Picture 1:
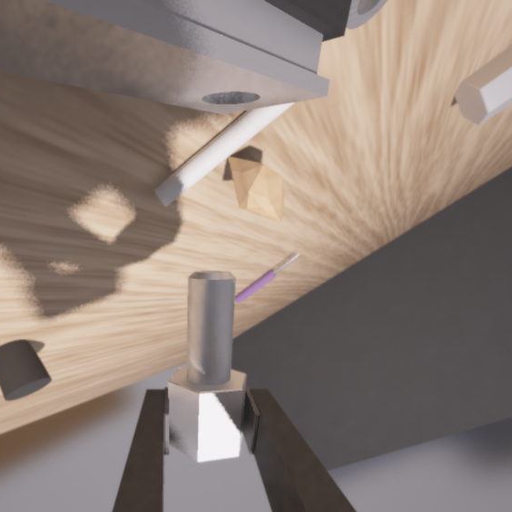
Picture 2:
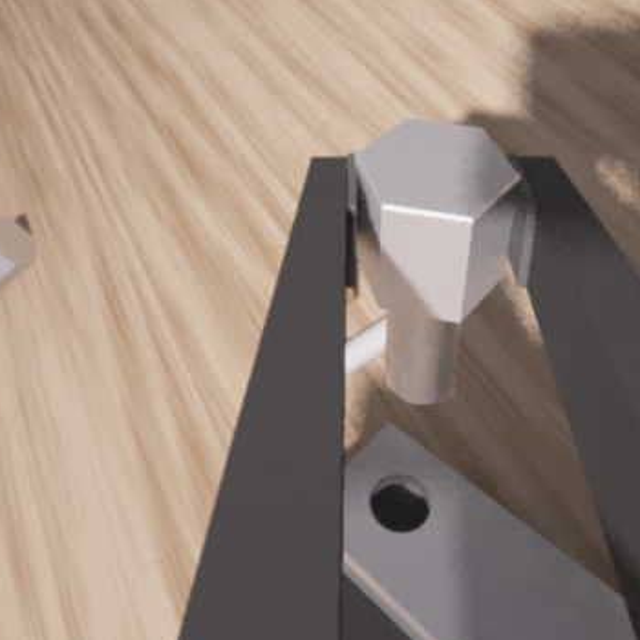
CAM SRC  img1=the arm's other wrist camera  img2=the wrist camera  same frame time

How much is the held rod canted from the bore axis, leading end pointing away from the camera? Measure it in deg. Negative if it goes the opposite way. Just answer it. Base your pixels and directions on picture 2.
+10
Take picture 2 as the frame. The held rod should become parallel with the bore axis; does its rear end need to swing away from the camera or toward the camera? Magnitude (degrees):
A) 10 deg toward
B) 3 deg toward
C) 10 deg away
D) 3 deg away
C
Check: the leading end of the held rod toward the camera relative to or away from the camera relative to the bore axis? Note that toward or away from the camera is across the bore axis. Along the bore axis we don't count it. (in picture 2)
toward
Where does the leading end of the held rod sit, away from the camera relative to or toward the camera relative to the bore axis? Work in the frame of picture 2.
toward
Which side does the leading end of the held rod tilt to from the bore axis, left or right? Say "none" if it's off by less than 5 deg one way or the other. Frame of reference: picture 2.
none
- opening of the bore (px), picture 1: (230, 98)
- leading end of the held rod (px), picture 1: (211, 271)
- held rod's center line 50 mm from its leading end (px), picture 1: (207, 411)
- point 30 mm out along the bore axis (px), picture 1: (222, 217)
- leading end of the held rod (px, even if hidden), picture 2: (418, 376)
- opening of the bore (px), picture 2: (400, 502)
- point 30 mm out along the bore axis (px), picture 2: (403, 416)
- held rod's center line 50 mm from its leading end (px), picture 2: (432, 212)
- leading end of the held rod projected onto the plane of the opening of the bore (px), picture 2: (411, 515)
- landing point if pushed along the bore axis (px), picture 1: (222, 95)
